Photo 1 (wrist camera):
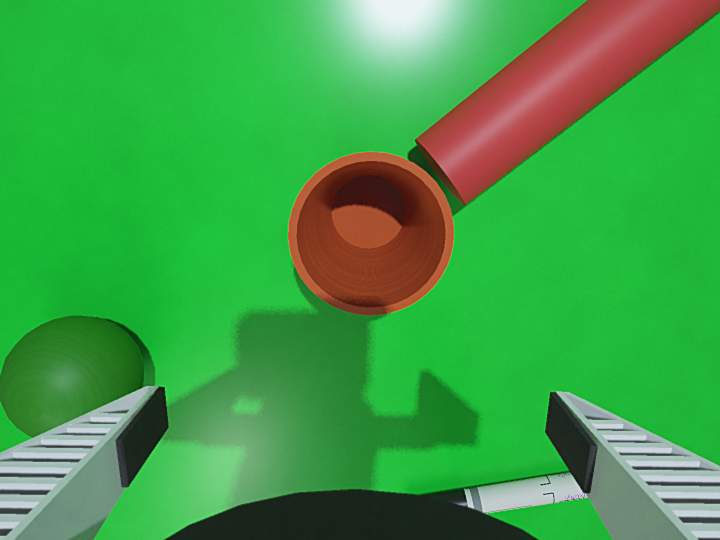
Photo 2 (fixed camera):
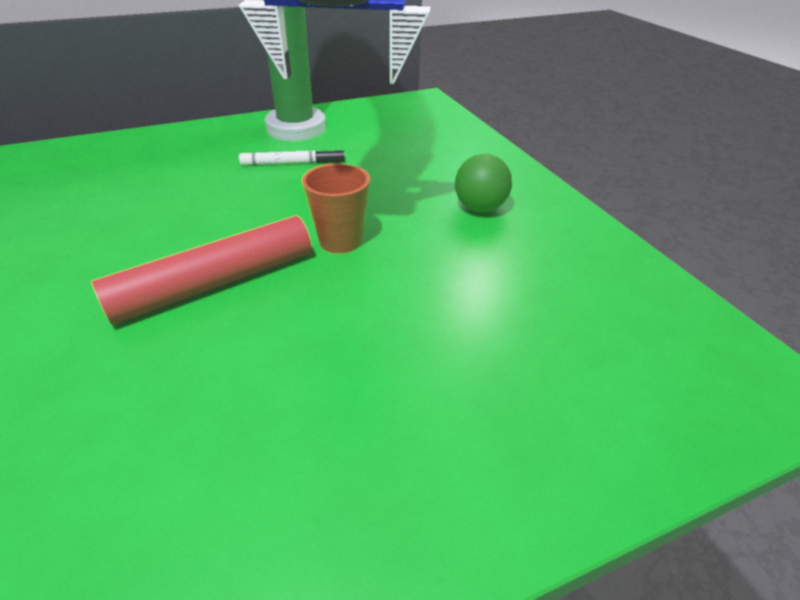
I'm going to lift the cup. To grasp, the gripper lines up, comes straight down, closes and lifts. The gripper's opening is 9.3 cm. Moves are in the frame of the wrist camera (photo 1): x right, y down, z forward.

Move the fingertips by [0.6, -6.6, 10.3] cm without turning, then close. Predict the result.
It's held firmly, and lifts cleanly.

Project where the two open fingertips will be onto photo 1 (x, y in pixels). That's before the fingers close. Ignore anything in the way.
[269, 199] and [473, 202]
